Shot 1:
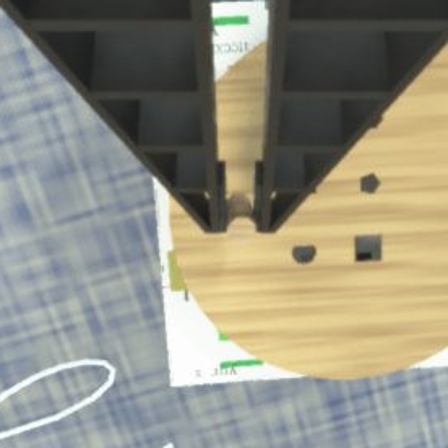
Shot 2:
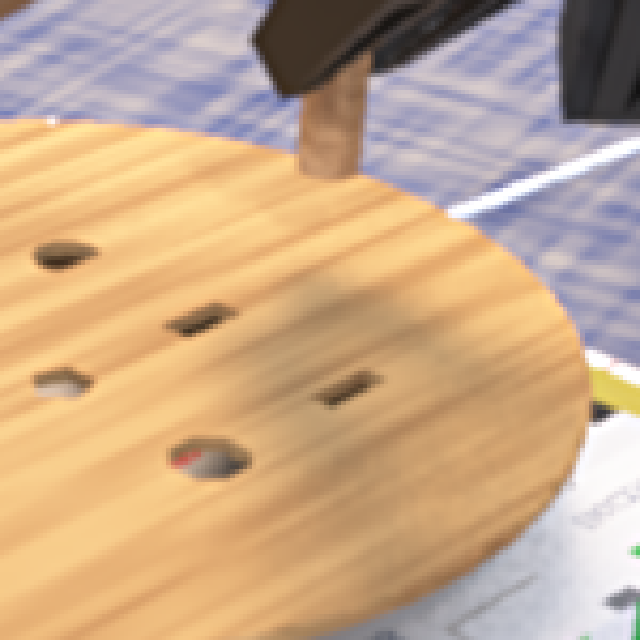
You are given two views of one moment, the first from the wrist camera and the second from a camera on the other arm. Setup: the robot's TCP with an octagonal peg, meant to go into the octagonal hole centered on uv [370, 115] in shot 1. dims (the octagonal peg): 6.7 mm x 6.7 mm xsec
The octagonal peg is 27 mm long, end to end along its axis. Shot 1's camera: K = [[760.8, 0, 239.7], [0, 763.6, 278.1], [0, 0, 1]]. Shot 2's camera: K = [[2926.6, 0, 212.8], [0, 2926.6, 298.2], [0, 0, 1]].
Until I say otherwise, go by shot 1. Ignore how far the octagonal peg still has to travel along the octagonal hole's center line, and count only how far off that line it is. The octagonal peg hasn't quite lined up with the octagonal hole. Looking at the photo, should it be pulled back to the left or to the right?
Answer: It should be pulled back to the right.
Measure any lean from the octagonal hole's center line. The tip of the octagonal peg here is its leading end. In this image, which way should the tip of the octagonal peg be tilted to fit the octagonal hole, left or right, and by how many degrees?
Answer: Left, 2 degrees
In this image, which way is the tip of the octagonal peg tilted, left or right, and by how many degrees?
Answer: Right, 2 degrees
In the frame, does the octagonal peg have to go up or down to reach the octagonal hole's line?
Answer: It has to go up in the frame.
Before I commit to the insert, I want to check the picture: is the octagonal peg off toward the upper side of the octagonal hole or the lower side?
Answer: It's off toward the lower side in the picture.
